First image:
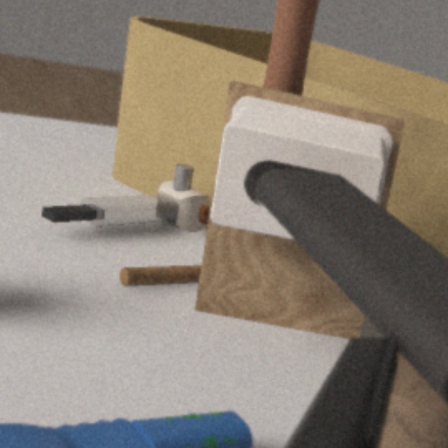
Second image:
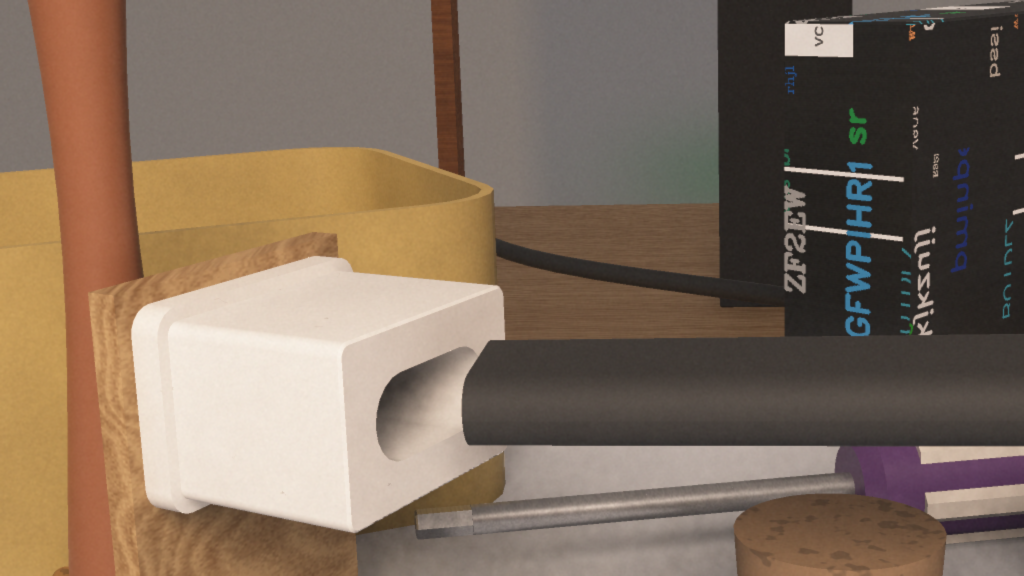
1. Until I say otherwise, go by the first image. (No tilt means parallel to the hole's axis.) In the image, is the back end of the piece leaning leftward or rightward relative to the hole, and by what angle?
Rightward, 20.5°

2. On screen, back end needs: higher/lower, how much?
Higher, 3.5°

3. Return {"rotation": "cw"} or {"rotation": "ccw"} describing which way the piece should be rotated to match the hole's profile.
{"rotation": "cw"}

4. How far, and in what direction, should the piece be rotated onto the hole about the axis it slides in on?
3.5 degrees clockwise

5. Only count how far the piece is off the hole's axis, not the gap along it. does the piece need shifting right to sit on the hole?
no

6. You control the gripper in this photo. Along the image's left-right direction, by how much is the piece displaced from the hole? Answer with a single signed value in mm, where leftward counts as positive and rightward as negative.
-2 mm

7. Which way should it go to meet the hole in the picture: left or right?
Left

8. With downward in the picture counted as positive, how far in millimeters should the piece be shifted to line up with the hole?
+2 mm

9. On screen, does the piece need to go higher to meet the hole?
No

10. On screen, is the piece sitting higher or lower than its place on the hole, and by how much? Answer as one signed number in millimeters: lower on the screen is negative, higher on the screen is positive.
+2 mm
